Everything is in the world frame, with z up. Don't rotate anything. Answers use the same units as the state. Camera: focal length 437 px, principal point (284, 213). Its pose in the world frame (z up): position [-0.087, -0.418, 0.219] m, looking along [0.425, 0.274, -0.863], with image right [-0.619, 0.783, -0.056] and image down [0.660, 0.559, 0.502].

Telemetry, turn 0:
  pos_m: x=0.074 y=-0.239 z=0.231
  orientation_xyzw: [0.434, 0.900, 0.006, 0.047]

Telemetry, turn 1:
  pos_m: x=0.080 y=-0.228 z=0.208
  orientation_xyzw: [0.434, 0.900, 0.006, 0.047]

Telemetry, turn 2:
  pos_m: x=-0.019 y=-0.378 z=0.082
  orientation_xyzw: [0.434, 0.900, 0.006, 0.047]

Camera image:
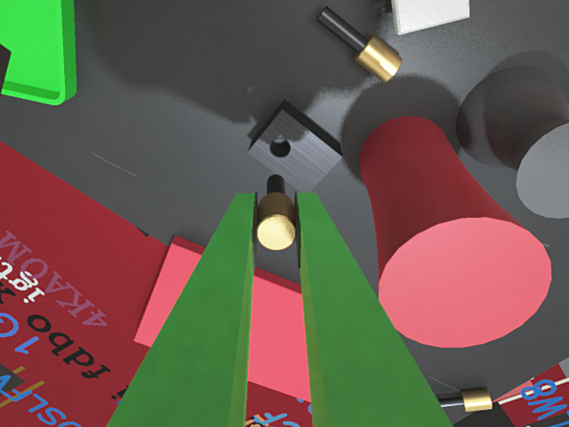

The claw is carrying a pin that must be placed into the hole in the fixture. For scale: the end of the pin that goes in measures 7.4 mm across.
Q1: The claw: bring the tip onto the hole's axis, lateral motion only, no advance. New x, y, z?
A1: x=-0.018 y=-0.378 z=0.082
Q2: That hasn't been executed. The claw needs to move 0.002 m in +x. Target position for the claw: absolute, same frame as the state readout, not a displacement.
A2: x=-0.017 y=-0.378 z=0.082
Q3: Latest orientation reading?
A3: [0.434, 0.900, 0.006, 0.047]
